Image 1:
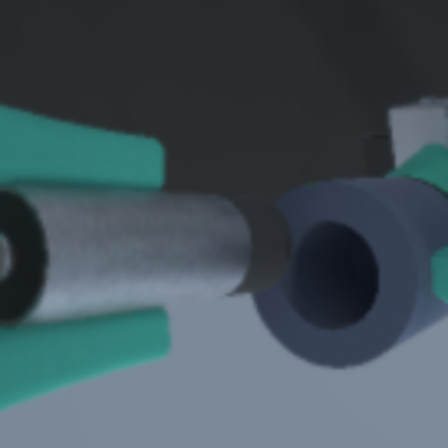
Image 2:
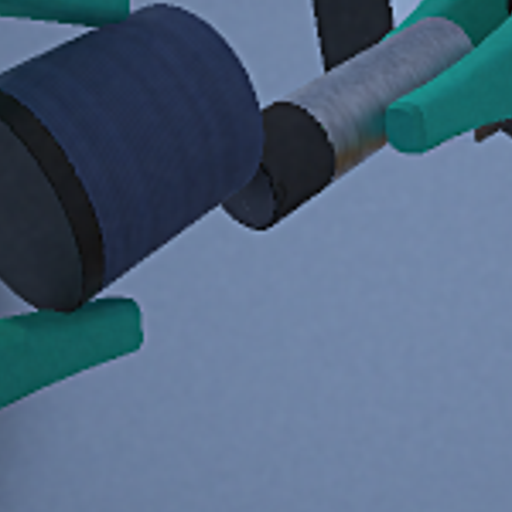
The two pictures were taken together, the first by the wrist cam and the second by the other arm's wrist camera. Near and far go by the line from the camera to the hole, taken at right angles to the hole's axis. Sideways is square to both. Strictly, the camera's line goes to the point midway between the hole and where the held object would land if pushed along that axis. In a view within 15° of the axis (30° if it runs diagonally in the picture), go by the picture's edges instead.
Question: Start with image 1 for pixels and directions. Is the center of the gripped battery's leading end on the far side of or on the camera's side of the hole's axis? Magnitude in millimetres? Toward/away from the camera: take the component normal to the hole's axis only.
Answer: 11 mm to the far side
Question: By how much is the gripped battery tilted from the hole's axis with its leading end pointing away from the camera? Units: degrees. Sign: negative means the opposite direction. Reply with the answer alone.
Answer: 1.0
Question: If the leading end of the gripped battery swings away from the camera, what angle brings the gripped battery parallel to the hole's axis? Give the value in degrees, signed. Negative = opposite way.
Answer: -1.0
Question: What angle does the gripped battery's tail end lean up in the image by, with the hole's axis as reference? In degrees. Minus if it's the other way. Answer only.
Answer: 4.3
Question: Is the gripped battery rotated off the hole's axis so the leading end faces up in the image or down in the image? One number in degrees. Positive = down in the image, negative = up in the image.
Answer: 4.3
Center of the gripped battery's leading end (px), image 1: (252, 244)
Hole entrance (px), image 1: (328, 276)
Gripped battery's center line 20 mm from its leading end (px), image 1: (173, 248)
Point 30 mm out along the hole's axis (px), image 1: (214, 311)
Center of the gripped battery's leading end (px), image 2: (238, 185)
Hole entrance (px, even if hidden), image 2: (183, 102)
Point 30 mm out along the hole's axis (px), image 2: (316, 28)
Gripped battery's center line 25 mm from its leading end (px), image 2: (353, 111)
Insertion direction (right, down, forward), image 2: [-0.47, 0.44, -0.76]
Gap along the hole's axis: 1 mm
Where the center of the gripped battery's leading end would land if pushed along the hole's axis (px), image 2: (235, 187)
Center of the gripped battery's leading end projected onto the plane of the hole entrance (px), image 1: (254, 244)
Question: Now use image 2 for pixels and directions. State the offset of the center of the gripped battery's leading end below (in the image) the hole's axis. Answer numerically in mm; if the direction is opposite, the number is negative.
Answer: 13
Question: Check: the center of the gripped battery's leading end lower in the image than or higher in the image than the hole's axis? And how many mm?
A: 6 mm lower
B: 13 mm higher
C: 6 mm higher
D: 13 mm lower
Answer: D
